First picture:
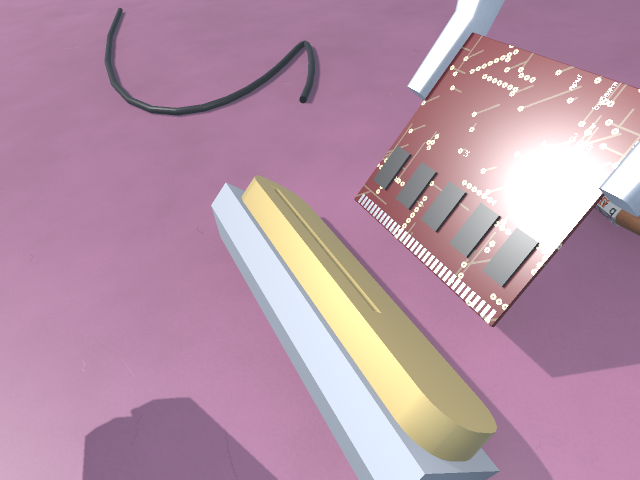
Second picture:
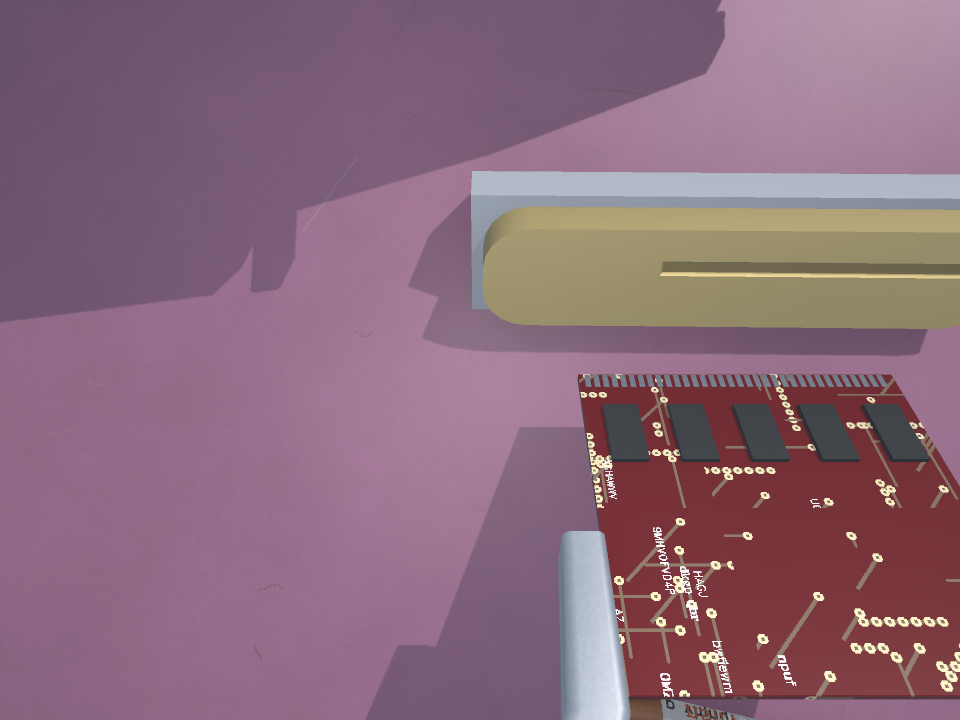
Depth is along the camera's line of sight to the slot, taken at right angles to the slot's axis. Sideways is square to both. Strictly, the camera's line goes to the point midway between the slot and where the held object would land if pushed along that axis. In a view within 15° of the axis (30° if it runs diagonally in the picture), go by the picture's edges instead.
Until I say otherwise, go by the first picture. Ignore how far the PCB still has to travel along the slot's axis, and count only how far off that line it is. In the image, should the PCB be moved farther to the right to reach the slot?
No
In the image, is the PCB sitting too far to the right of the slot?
Yes
